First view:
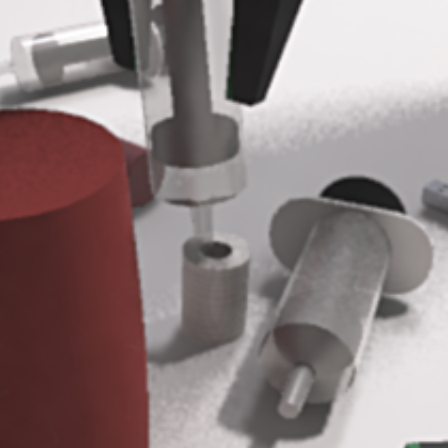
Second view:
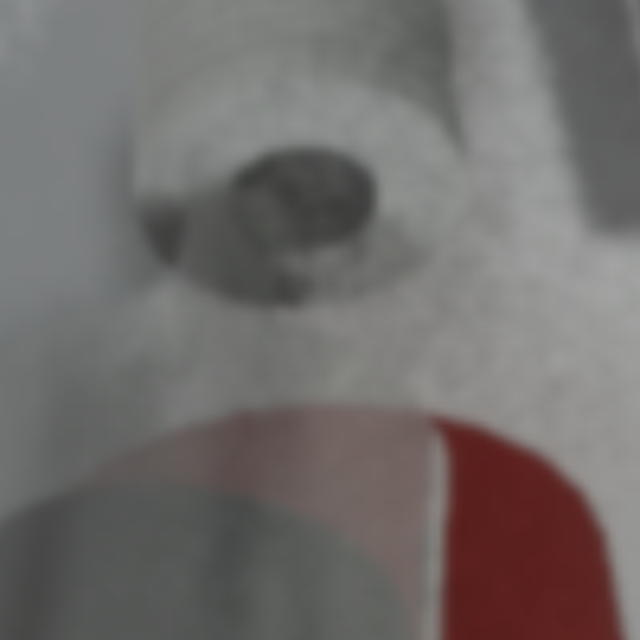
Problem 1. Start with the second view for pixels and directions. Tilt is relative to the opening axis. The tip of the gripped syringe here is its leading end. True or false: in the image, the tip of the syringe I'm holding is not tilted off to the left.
True
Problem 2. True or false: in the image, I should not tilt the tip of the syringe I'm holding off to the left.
False
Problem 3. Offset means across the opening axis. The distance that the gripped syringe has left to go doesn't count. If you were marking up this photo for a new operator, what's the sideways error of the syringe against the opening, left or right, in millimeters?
Left, 3.6 mm
